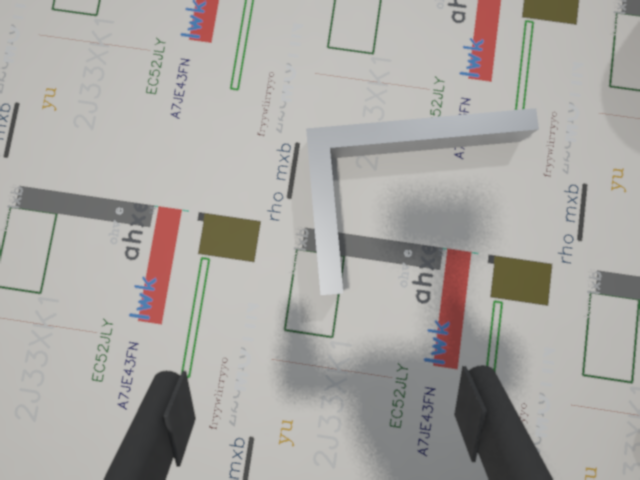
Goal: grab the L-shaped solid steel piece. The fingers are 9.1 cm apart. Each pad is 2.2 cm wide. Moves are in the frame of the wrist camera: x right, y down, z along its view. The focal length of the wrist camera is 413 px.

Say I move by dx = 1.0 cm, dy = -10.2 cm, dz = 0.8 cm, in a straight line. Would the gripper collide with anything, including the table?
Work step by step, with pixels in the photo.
Path of the gripper's tip: [324, 392] to [352, 103]
Height above the table: 14.8 cm to 14.8 cm
Nothing is in the way.
Answer: No.

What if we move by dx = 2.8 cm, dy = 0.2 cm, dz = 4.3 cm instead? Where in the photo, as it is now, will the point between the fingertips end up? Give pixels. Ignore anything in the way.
[385, 362]

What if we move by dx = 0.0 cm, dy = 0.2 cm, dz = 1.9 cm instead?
[323, 378]

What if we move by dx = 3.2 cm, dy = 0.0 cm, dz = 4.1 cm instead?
[394, 358]

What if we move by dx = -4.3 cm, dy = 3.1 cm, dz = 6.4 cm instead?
[235, 407]

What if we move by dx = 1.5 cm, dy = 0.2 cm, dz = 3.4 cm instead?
[359, 367]

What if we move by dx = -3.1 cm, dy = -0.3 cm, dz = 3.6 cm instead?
[251, 353]

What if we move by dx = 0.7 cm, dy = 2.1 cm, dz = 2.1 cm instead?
[341, 427]

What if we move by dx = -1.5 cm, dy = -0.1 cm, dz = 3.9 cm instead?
[288, 356]
